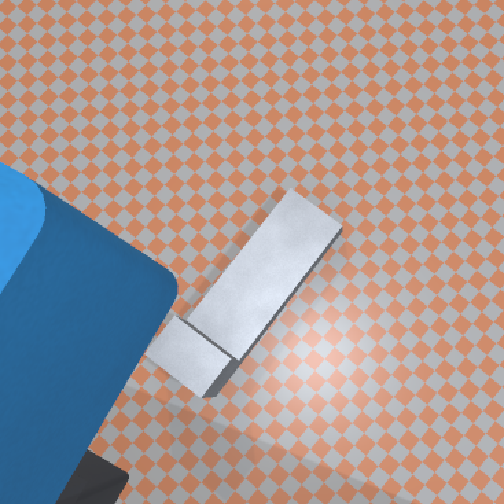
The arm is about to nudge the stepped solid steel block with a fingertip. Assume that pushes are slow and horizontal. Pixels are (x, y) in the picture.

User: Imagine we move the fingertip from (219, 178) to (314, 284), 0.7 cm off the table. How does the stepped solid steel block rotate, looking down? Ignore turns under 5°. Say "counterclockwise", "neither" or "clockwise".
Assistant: clockwise
